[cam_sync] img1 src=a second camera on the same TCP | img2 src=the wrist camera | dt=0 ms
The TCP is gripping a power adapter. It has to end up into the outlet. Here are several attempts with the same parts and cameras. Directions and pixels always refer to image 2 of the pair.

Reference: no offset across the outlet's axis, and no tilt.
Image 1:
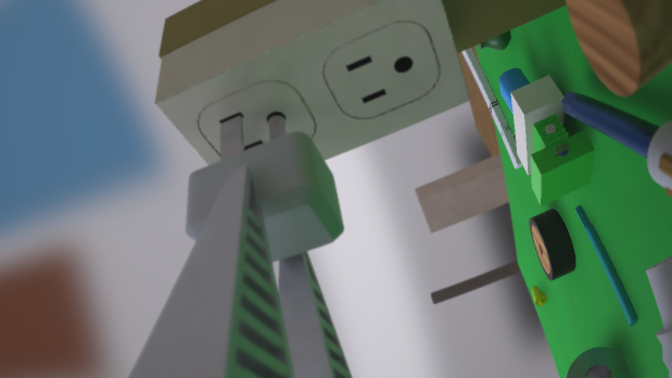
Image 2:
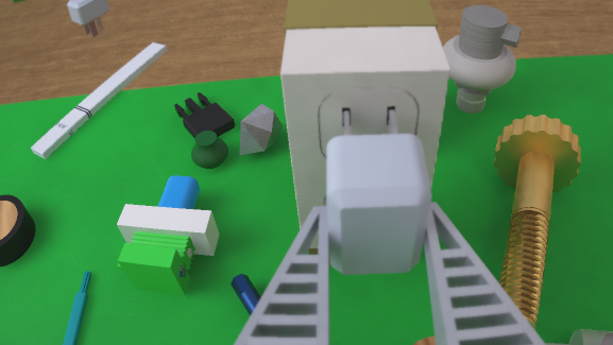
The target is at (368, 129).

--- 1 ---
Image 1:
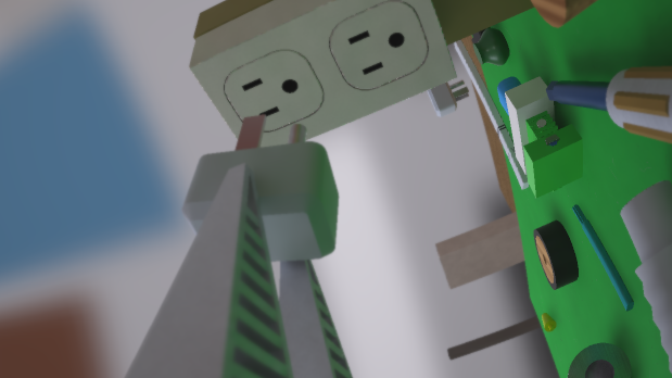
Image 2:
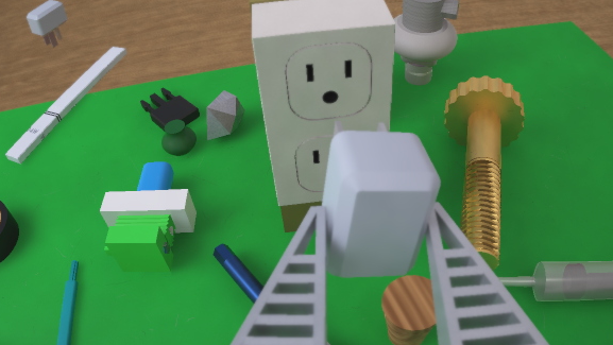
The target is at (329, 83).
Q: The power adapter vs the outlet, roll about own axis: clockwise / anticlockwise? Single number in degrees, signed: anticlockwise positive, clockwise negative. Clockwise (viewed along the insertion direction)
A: -10.2
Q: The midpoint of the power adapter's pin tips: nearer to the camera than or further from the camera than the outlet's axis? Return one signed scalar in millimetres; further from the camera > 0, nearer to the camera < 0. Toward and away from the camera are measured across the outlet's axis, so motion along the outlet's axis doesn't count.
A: 3
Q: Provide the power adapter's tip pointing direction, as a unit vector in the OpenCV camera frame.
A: [-0.13, -0.50, 0.86]

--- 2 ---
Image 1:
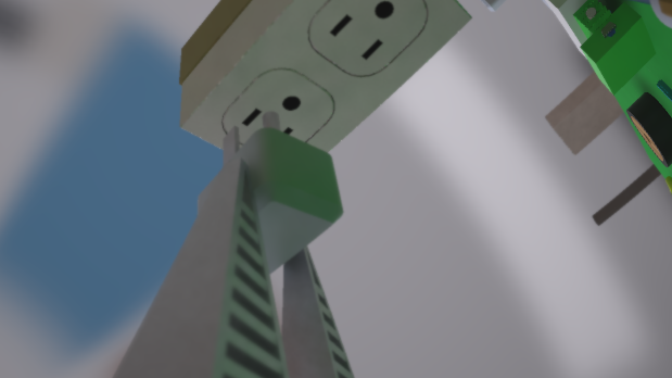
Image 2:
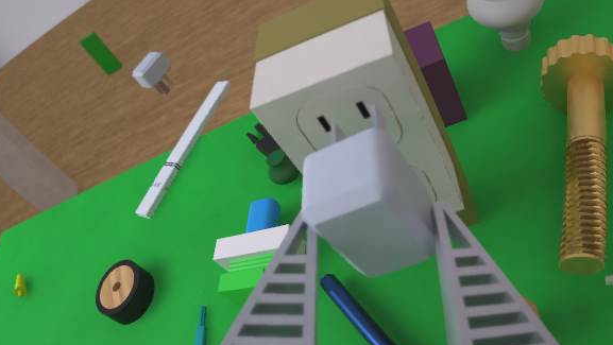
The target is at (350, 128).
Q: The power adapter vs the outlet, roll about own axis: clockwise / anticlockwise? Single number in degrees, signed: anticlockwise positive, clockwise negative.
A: 5.5
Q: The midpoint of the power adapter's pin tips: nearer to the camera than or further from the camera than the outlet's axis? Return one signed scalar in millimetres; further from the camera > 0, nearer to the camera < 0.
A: -5
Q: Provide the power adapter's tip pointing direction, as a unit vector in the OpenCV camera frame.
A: [-0.01, -0.65, 0.76]

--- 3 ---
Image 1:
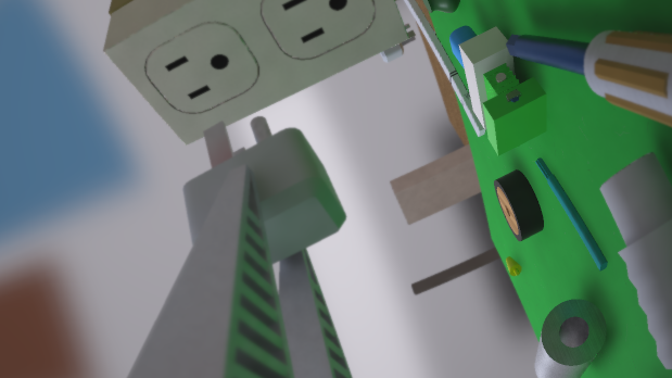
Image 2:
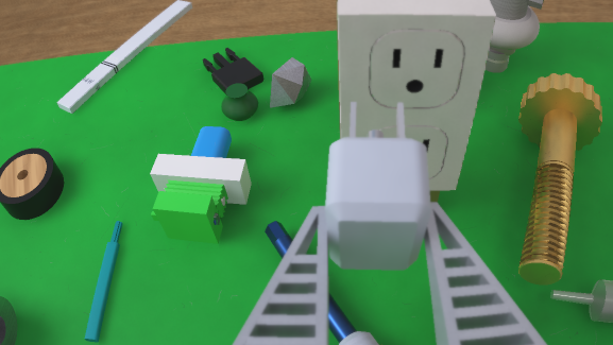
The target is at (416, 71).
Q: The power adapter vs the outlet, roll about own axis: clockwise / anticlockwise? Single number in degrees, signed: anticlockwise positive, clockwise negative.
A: 0.1
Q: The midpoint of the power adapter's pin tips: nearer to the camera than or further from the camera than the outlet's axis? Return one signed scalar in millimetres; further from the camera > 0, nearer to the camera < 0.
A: 2
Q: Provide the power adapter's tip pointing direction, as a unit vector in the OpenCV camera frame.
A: [0.05, -0.77, 0.64]
